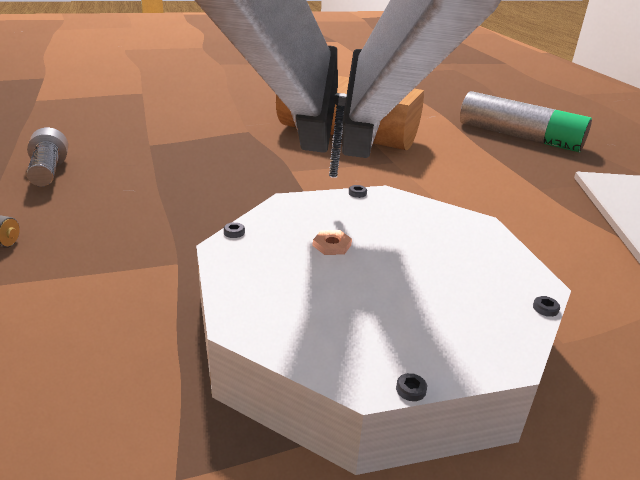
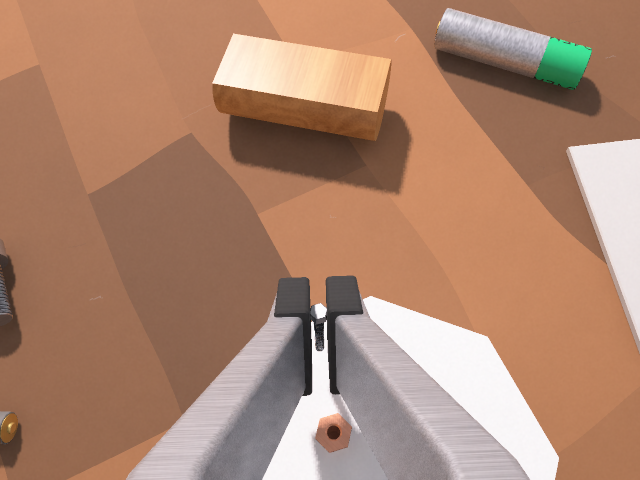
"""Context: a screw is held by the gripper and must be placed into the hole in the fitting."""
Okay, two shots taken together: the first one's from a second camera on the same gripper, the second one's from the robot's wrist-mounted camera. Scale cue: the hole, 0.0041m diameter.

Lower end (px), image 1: (333, 176)
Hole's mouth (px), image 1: (332, 239)
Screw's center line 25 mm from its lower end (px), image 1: (341, 99)
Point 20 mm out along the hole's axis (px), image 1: (336, 178)
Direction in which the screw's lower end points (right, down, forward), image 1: [-0.10, 0.91, 0.41]
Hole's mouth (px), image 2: (333, 432)
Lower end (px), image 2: (319, 347)
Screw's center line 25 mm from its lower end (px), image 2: (318, 313)
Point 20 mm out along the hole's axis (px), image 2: (332, 423)
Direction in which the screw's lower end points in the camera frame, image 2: [0.01, 0.54, 0.84]
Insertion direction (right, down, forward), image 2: [0.04, 0.44, 0.90]
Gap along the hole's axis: 9 mm
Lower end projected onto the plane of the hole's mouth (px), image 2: (320, 354)
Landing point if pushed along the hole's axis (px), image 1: (331, 200)
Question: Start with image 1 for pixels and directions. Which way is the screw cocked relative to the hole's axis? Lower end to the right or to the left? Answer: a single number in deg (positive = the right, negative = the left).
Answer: -2.4
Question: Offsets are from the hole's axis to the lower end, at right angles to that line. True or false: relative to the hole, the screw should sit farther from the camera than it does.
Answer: False
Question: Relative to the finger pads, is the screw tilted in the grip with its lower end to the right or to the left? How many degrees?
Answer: 0.0 degrees
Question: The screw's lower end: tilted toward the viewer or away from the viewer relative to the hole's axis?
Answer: Toward
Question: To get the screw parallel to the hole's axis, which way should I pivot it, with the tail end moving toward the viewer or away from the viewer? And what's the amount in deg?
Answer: Toward, 6.9 degrees
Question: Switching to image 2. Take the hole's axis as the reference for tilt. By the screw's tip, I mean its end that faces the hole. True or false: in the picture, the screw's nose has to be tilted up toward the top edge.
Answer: True
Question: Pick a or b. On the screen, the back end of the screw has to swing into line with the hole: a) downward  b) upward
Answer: a
